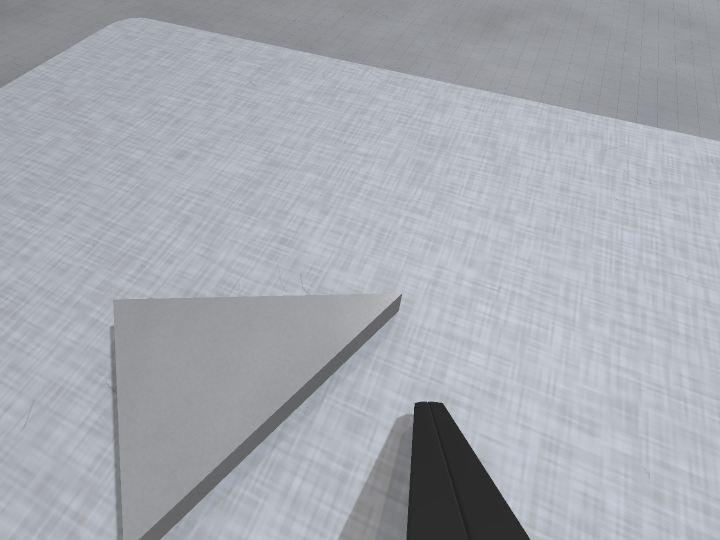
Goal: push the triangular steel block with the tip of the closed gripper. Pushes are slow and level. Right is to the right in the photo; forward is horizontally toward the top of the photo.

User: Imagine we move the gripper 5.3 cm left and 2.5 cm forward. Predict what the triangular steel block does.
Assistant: It slides, and turns counterclockwise by about 40° (seen from above).

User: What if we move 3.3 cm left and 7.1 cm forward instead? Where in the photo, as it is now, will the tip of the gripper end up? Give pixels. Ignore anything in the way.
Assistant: (319, 210)

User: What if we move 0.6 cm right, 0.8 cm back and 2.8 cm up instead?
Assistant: (490, 428)

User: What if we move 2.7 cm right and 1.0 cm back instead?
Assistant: (542, 457)

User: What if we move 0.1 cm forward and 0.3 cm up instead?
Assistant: (428, 403)

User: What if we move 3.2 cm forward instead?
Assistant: (416, 301)
